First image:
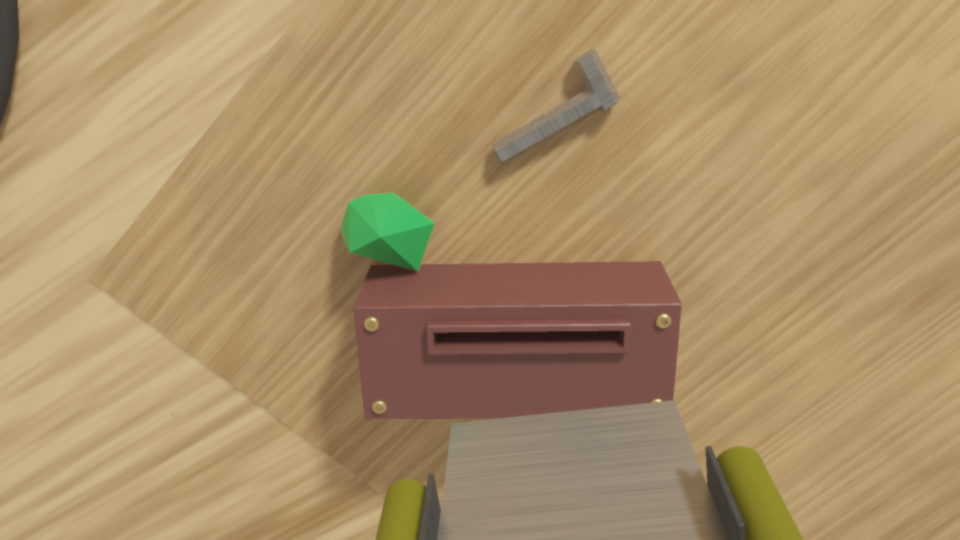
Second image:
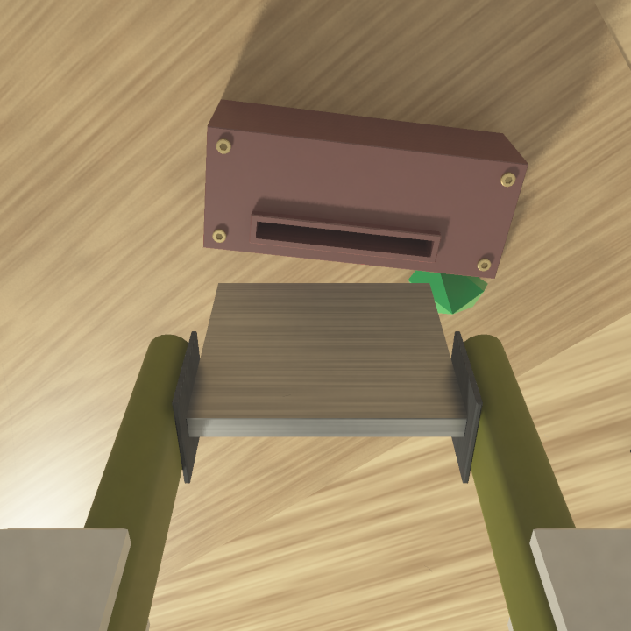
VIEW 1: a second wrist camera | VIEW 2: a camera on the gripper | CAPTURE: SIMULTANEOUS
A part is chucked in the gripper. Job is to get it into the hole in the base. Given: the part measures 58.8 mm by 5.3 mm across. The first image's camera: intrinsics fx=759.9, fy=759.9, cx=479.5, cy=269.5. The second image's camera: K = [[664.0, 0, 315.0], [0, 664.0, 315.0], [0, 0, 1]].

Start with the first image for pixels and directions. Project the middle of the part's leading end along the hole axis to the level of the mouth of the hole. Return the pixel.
(553, 345)

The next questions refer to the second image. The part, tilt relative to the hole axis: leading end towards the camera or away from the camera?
Towards

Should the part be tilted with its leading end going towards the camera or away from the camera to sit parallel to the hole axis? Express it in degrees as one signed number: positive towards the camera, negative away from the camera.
-2

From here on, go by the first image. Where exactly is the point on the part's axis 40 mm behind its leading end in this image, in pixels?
(575, 522)

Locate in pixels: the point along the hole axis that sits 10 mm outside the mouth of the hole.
(529, 356)

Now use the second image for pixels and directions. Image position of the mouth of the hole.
(345, 239)

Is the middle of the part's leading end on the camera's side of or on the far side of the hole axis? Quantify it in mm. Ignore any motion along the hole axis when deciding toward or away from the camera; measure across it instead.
Camera's side, 3.5 mm

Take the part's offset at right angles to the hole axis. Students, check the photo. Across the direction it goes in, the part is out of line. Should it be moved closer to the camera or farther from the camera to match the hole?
Farther

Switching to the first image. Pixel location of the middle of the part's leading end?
(562, 420)

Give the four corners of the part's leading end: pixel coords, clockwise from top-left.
(451, 423), (674, 399), (675, 417), (454, 440)

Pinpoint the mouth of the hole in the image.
(528, 340)

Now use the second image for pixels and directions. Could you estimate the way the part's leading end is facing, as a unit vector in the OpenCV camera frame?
[0.00, -0.55, 0.84]

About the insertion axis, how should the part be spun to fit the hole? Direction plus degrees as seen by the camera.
CW 7°

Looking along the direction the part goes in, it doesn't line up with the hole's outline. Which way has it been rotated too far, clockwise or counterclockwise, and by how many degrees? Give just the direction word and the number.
counterclockwise 7

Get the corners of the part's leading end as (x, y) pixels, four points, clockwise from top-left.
(218, 282), (429, 282), (427, 299), (219, 299)

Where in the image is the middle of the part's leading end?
(323, 290)

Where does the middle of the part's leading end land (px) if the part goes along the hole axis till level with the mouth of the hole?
(322, 231)

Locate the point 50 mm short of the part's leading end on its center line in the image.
(326, 409)
